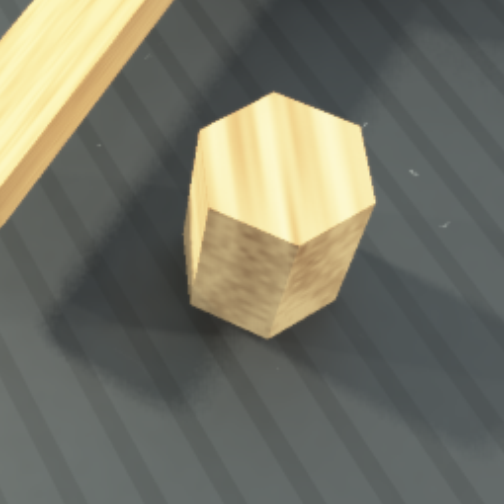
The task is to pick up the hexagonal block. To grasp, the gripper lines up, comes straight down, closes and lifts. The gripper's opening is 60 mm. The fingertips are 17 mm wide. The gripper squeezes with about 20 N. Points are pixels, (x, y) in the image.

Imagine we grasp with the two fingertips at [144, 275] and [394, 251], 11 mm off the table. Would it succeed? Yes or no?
Yes
